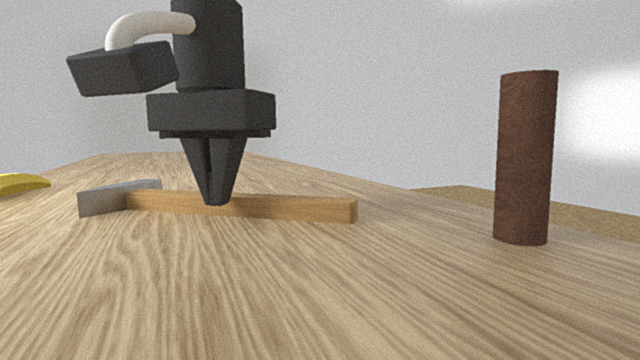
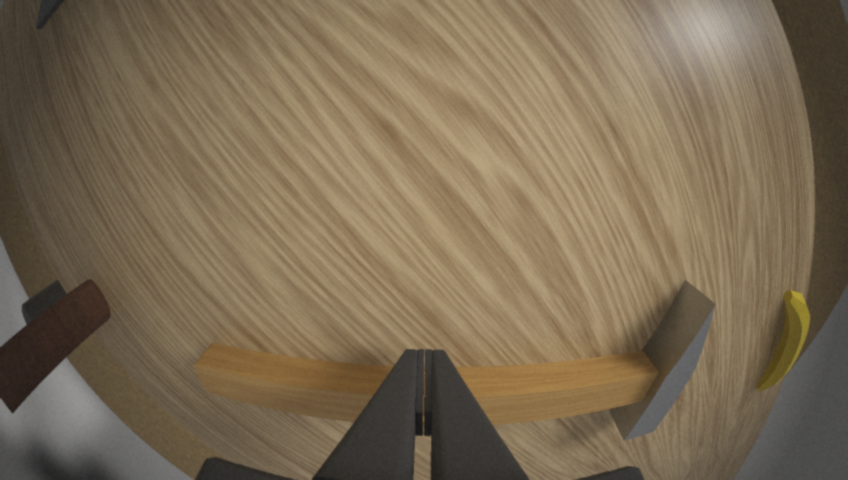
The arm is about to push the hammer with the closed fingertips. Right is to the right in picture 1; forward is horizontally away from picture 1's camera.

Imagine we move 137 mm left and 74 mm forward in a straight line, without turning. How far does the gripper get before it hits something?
About 46 mm
